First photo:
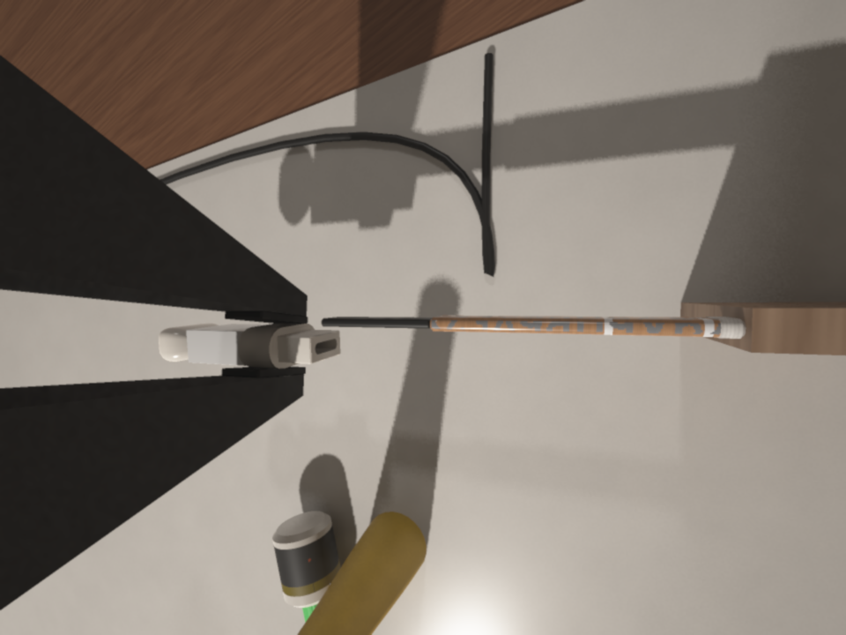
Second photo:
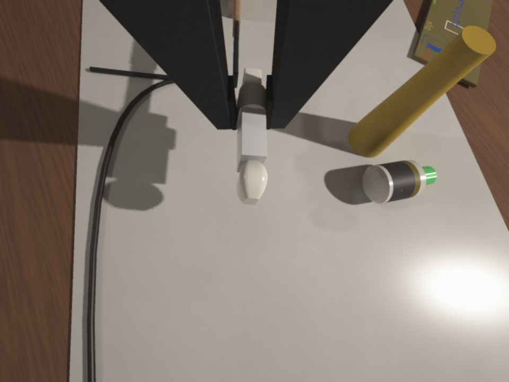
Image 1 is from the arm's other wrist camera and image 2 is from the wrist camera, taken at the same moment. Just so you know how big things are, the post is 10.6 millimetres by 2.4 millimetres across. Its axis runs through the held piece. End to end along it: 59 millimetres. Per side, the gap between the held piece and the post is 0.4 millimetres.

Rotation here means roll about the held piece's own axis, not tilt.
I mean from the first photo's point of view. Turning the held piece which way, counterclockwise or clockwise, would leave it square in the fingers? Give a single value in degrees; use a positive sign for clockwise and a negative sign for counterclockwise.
9
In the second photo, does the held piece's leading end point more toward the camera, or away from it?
away
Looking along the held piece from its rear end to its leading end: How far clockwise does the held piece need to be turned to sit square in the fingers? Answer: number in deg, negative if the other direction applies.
-9
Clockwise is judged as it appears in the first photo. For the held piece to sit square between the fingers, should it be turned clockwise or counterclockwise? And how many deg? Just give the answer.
9 degrees clockwise
